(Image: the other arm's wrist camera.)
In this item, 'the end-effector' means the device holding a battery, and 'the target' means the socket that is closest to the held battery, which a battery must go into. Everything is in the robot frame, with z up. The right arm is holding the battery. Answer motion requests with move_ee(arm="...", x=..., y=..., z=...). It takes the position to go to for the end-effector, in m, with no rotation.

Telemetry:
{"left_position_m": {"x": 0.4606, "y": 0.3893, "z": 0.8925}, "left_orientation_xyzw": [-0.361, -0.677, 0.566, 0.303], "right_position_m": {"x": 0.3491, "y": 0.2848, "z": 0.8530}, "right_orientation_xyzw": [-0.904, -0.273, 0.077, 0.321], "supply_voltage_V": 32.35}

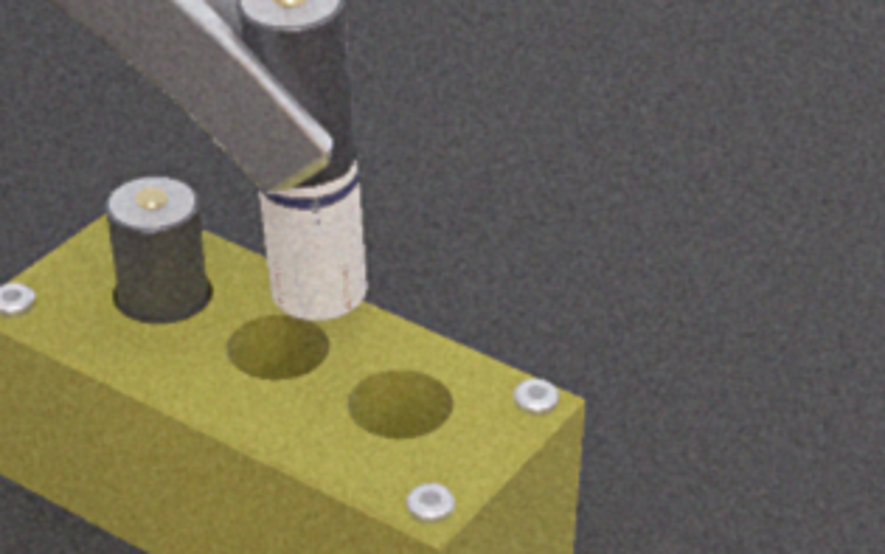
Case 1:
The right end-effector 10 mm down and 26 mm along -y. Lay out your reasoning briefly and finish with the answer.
Now at {"x": 0.3491, "y": 0.2848, "z": 0.8530}
Move by {"x": 0.0000, "y": -0.0260, "z": -0.0100}
x: 0.3491 + 0.0000 = 0.3491
y: 0.2848 - 0.0260 = 0.2588
z: 0.8530 - 0.0100 = 0.8430
Answer: move_ee(arm="right", x=0.3491, y=0.2588, z=0.8430)

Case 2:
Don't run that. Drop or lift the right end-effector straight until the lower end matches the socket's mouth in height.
move_ee(arm="right", x=0.3491, y=0.2848, z=0.8418)
